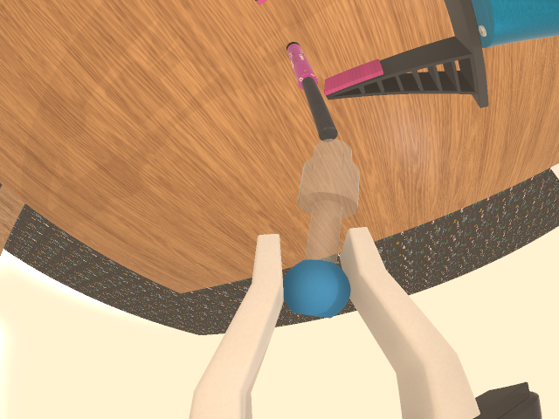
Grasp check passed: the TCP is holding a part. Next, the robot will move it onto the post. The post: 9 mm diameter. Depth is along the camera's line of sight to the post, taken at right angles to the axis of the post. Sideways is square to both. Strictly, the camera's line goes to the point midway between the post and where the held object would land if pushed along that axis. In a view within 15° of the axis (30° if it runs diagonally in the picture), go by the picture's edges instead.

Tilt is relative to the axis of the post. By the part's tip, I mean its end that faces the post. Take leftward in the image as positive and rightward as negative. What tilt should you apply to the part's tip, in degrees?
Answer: 19°
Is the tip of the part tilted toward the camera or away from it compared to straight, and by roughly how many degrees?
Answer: Toward the camera, 9°
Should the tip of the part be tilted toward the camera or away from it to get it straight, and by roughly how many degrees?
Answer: Away from the camera, 9°
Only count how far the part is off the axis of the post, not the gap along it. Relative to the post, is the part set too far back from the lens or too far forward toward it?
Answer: Too far back from the lens, 1.6 mm.
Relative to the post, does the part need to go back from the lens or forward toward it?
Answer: Forward toward the lens, 1.6 mm.
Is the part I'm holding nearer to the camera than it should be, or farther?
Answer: It's farther than it should be.
